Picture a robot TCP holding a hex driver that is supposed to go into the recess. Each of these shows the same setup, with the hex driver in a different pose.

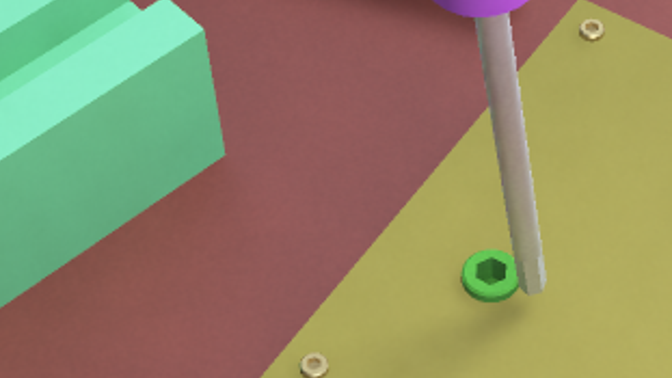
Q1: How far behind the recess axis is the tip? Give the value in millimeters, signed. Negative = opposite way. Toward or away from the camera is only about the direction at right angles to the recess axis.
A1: -4
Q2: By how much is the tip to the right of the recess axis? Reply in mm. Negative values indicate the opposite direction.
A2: 6
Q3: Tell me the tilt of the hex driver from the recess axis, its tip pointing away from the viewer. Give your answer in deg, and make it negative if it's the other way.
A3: 7
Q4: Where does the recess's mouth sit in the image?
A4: (491, 271)
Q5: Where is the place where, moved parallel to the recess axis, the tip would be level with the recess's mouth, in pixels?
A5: (532, 292)

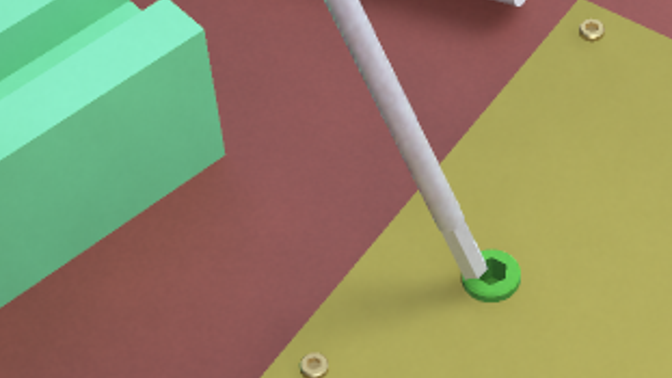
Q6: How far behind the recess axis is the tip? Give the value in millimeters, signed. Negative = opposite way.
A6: -1
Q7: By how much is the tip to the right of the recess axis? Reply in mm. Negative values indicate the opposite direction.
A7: -2
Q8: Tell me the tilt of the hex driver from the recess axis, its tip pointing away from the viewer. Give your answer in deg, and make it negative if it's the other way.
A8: -11
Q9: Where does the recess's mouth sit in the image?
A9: (491, 271)
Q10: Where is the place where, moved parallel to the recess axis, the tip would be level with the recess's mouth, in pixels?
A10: (475, 277)

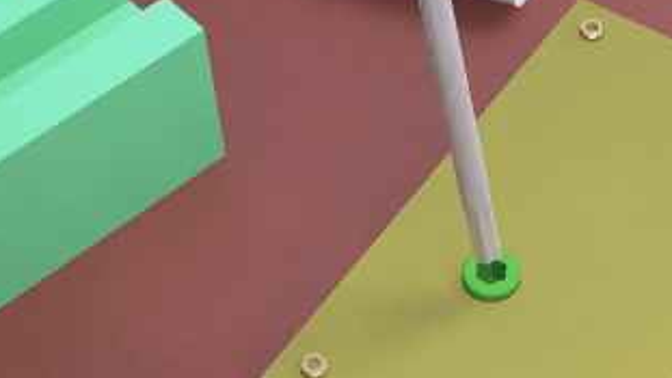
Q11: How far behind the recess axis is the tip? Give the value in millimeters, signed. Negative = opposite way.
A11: -2
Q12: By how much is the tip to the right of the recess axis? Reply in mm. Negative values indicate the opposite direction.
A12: 0
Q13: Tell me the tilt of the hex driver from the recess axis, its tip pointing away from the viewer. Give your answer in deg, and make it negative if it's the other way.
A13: -10
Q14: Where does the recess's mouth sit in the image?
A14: (491, 271)
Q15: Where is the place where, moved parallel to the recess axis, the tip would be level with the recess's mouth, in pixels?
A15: (488, 282)

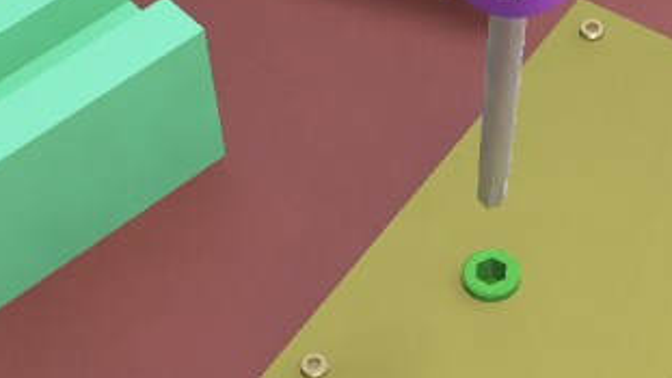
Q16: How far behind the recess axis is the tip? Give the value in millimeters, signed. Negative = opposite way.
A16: -3
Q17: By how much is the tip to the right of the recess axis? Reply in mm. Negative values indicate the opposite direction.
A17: 0
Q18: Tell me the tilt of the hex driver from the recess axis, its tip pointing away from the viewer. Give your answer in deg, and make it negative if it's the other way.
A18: 19
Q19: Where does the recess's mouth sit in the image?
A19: (491, 271)
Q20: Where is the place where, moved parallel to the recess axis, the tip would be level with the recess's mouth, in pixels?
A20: (493, 289)

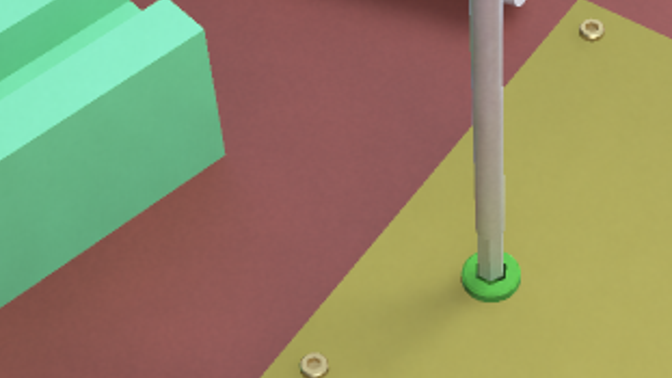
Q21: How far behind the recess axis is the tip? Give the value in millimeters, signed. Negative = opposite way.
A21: 0
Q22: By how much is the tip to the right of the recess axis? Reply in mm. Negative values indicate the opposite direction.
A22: 0
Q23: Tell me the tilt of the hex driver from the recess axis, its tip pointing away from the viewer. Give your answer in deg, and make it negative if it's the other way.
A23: 0
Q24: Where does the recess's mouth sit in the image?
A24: (491, 271)
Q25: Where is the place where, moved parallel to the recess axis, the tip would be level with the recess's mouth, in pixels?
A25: (491, 271)

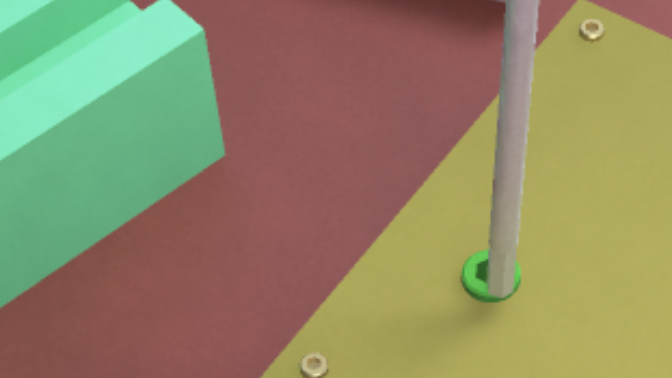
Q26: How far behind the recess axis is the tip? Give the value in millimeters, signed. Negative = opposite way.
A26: -4
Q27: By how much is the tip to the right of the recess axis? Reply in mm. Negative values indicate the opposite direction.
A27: 1
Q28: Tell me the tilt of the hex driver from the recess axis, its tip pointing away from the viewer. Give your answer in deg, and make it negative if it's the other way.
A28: -4
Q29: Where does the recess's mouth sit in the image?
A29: (491, 271)
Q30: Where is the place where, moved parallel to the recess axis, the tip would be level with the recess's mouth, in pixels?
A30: (499, 295)

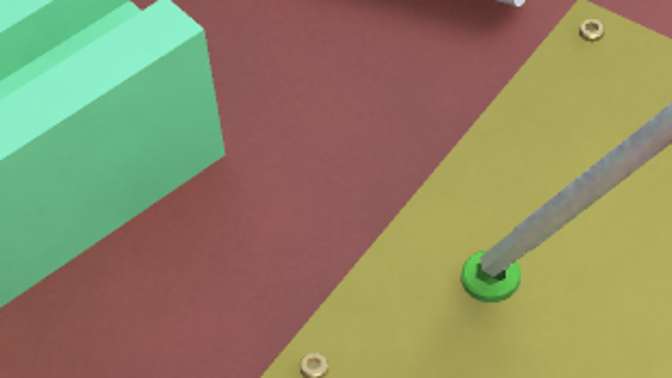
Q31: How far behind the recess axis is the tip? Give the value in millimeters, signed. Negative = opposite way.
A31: 0
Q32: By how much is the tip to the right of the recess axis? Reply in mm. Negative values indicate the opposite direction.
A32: 0
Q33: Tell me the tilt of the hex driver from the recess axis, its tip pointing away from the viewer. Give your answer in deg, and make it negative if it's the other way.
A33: 12
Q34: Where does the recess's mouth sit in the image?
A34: (491, 271)
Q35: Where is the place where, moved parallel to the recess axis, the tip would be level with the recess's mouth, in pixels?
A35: (491, 271)

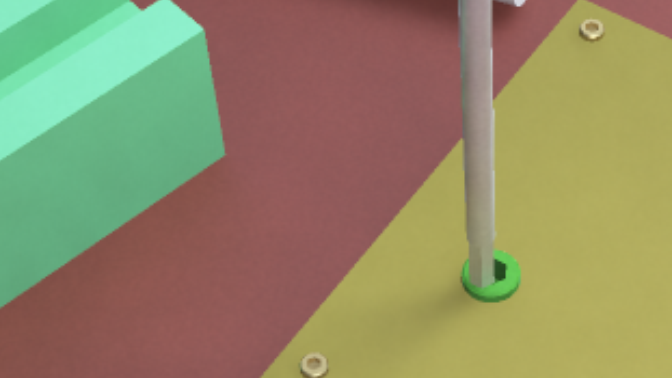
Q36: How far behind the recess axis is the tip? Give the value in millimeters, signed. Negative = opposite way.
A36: -1
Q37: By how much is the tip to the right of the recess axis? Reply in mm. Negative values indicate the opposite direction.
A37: -1
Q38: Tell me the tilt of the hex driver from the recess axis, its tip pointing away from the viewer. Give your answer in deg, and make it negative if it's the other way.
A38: 0
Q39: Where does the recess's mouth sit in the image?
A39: (491, 271)
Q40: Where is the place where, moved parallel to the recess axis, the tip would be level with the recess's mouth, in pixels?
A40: (482, 278)
